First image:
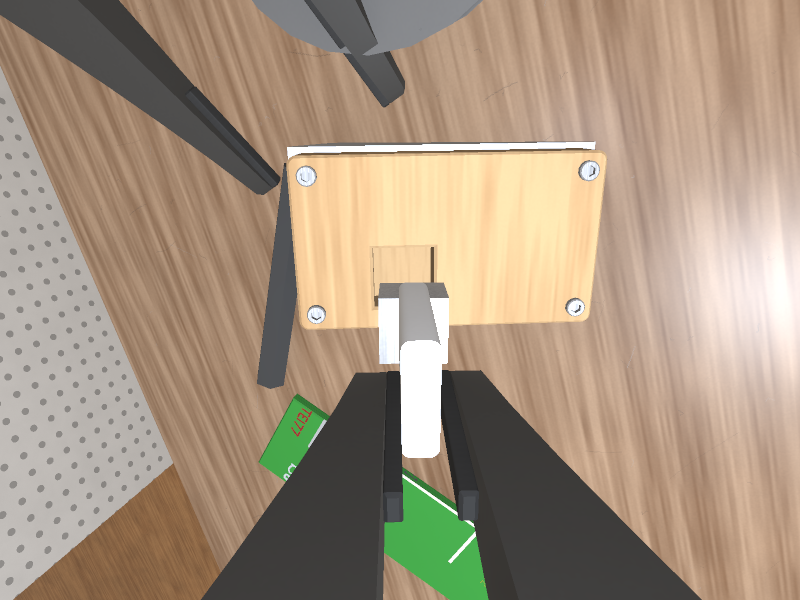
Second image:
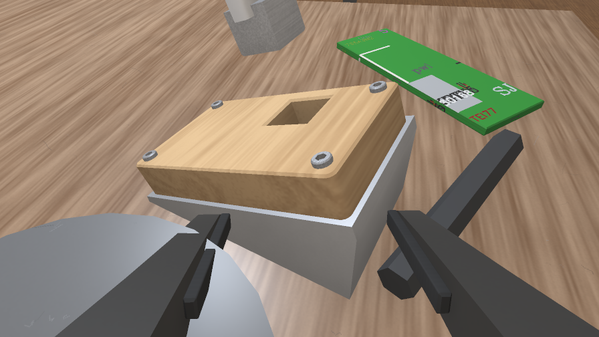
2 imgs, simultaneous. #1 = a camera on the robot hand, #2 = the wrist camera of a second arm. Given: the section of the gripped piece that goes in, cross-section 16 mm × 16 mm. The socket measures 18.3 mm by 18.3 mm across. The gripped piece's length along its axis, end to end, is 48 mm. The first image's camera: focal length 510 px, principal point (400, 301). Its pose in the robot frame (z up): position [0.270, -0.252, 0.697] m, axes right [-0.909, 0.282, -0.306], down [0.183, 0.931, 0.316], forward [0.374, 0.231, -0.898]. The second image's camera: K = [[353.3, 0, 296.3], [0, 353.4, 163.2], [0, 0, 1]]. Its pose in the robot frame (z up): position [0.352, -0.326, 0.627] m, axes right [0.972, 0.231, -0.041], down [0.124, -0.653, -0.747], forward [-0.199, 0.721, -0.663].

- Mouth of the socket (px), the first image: (403, 278)
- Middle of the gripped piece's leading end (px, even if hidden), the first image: (411, 312)
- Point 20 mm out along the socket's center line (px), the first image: (407, 299)
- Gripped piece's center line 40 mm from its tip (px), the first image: (418, 380)
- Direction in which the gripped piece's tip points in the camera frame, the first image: [-0.01, -0.29, 0.96]
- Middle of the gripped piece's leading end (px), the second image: (274, 43)
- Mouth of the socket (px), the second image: (297, 110)
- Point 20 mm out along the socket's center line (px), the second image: (277, 56)
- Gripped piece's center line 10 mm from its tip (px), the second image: (262, 12)
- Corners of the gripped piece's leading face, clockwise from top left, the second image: (244, 56), (269, 37), (304, 30), (280, 50)
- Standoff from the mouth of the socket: 23.8 mm
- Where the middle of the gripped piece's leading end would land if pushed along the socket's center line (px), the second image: (298, 107)
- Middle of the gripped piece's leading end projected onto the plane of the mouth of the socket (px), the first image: (406, 284)

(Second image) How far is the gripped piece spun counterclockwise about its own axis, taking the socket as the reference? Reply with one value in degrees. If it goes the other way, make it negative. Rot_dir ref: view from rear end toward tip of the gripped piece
-1

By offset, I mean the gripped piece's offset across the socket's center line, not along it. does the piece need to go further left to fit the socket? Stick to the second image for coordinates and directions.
yes

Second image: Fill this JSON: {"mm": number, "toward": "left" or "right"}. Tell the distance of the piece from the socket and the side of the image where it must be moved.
{"mm": 0.7, "toward": "left"}

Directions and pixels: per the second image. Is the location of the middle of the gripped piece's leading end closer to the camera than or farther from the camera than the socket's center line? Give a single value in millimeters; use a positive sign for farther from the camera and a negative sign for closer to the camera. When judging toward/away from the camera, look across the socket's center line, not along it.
2.2

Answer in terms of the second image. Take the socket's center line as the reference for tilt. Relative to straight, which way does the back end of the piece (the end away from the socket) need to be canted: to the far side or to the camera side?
Far side

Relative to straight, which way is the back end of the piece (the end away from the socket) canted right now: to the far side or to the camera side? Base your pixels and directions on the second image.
Camera side

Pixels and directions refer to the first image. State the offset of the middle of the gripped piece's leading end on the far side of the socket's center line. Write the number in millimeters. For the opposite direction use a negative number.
2.2
